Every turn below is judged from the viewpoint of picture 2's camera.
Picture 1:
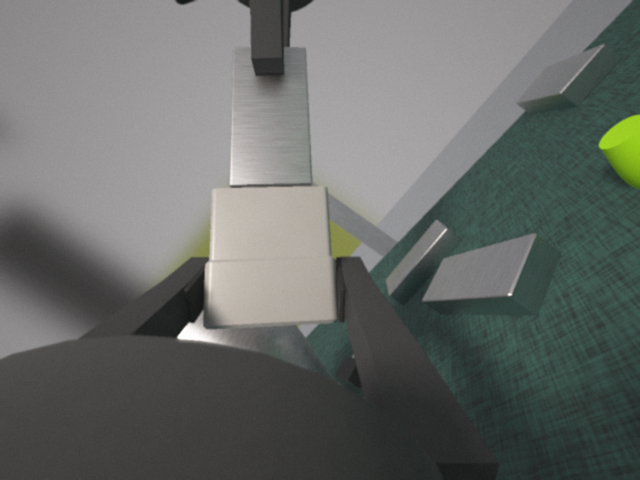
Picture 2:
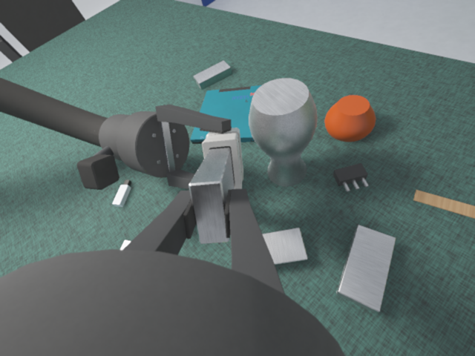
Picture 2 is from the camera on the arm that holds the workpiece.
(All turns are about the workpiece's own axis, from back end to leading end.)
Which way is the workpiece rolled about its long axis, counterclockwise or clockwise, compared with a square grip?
counterclockwise

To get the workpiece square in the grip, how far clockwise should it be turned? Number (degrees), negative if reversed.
+3

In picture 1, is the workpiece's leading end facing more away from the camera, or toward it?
toward
